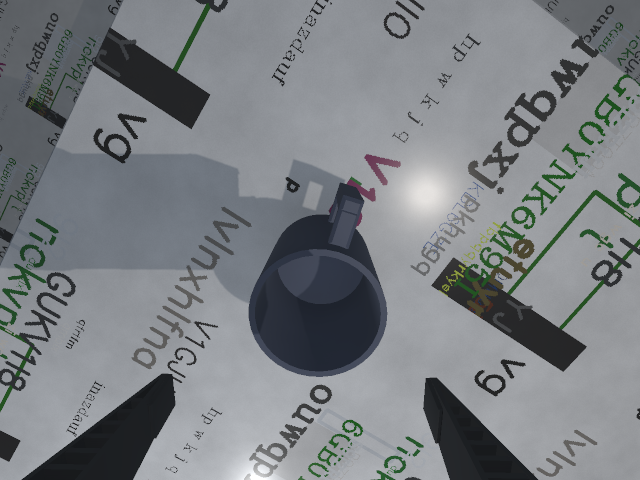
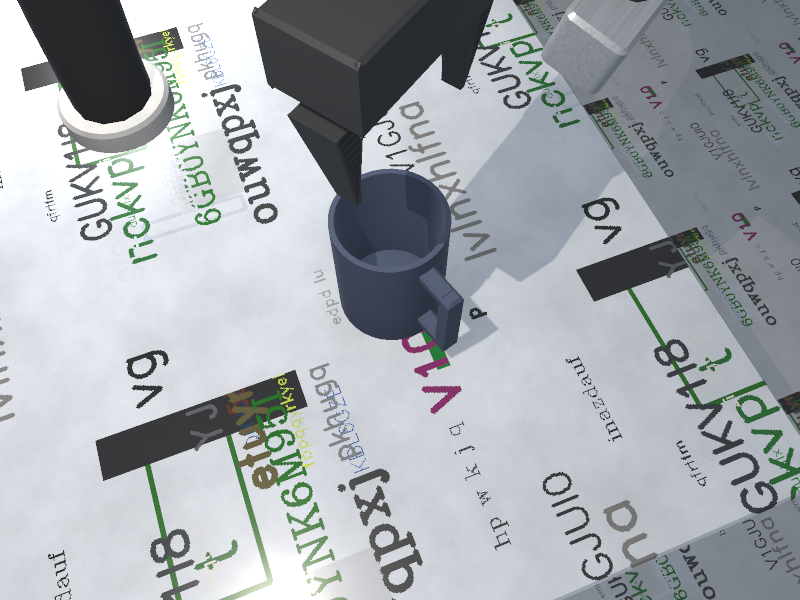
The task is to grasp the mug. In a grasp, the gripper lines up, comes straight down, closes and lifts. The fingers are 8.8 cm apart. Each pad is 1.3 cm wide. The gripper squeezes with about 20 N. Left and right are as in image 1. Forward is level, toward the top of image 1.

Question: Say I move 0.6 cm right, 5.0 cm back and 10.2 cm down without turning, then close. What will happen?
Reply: It slips out as the fingers close.

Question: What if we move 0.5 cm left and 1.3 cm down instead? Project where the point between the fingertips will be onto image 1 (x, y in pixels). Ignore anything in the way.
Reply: (287, 369)

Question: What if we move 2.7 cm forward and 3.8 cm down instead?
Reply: (304, 281)
